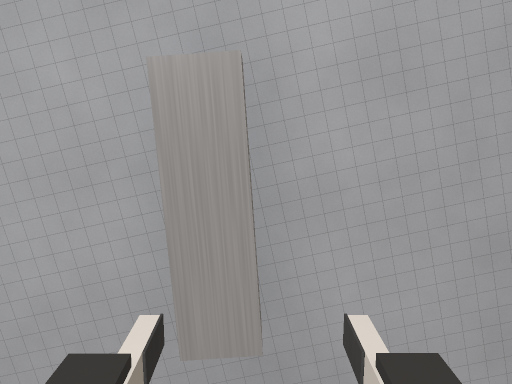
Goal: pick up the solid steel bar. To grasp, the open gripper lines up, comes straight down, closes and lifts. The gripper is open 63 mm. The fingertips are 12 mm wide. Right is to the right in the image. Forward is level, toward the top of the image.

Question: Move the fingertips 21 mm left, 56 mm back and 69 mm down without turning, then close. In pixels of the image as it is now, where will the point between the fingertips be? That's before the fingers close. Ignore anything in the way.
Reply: [214, 361]

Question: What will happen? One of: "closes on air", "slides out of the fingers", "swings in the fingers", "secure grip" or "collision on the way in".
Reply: closes on air

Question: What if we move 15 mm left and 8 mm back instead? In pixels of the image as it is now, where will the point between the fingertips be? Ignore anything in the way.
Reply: [211, 350]

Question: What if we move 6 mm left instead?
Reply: [235, 328]

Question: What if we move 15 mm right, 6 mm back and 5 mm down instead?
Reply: [296, 337]

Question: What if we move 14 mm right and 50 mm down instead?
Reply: [283, 275]
